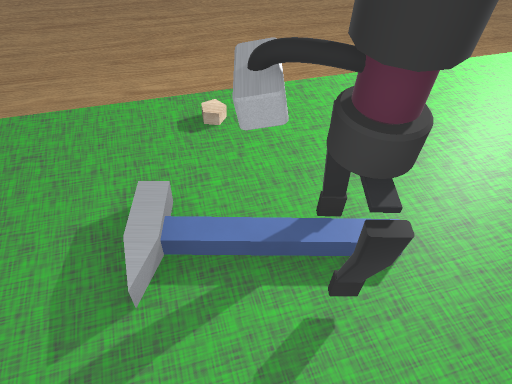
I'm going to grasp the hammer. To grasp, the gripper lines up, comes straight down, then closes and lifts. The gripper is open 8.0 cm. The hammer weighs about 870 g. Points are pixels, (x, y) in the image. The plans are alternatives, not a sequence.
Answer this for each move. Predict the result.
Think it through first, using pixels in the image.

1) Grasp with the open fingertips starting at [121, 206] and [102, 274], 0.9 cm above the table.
Way in: clear.
Between the pads: nothing. They close 0.7 cm to the side of it.
Answer: The fingers miss it, and close on air.

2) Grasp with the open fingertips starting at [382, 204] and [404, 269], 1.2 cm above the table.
Way in: clear.
The fingers overlap it by 1.1 cm from their tips.
Width at the pads: 2.8 cm
Once gripped, the pads press on it head-on.
Weight: about 870 g
Center of mass: [163, 229], 22.9 cm horizontally from the middle of where it's gripped
That's more twist than the pads can resist.
Answer: It swings in the fingers, since they grip too far from its center of mass.
